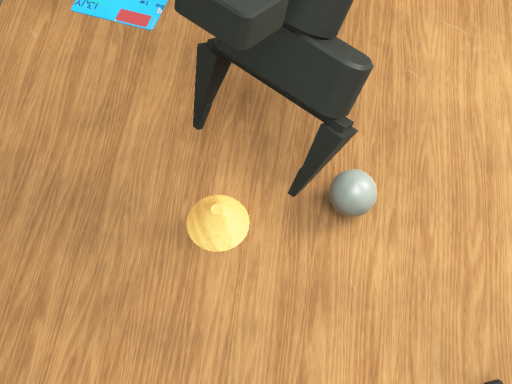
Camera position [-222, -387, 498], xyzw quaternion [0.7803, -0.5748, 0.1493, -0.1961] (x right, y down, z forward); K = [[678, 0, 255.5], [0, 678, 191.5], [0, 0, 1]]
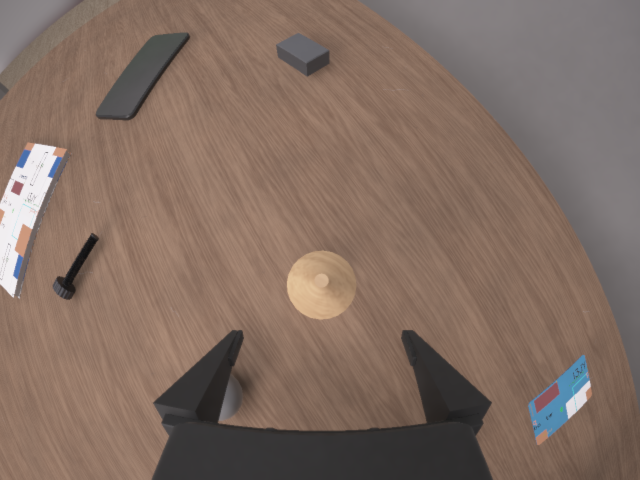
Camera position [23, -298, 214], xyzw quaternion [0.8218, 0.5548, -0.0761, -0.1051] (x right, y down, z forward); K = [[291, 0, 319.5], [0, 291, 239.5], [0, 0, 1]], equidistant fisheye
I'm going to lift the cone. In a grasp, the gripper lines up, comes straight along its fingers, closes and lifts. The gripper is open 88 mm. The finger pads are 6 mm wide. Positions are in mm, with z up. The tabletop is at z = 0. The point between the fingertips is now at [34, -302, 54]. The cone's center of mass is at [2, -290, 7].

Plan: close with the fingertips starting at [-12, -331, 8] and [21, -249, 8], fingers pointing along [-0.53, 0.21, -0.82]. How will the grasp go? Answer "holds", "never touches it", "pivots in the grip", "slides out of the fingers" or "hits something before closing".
slides out of the fingers
